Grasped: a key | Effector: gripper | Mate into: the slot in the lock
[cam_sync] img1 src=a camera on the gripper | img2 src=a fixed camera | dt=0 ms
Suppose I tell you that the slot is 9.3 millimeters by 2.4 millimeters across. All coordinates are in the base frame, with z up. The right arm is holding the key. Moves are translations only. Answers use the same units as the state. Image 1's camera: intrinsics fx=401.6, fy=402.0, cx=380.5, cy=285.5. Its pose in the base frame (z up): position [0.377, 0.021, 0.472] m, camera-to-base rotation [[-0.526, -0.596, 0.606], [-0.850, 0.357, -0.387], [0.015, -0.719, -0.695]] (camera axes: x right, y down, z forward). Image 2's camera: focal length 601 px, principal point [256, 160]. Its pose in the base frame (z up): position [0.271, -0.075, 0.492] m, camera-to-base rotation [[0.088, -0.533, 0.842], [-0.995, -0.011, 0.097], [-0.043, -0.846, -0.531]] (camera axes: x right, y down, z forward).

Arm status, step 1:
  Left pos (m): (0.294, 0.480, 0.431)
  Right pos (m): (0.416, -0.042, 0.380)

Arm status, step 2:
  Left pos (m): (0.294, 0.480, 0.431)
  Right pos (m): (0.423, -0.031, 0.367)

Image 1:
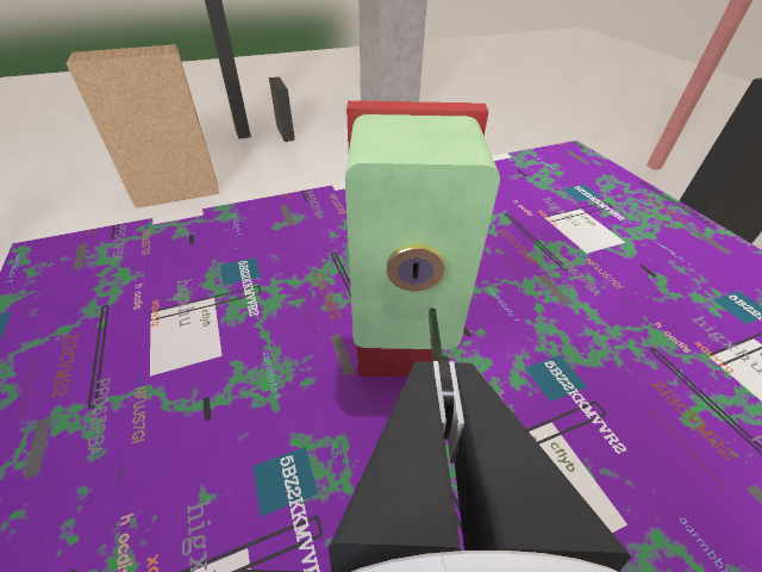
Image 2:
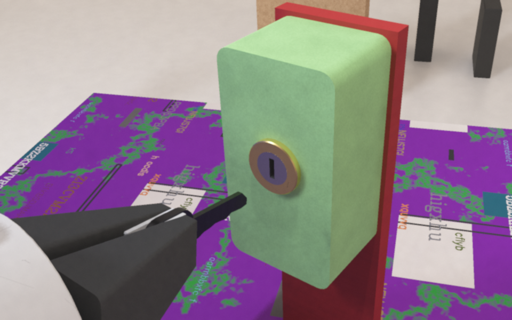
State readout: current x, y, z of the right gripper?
(0.423, -0.031, 0.367)
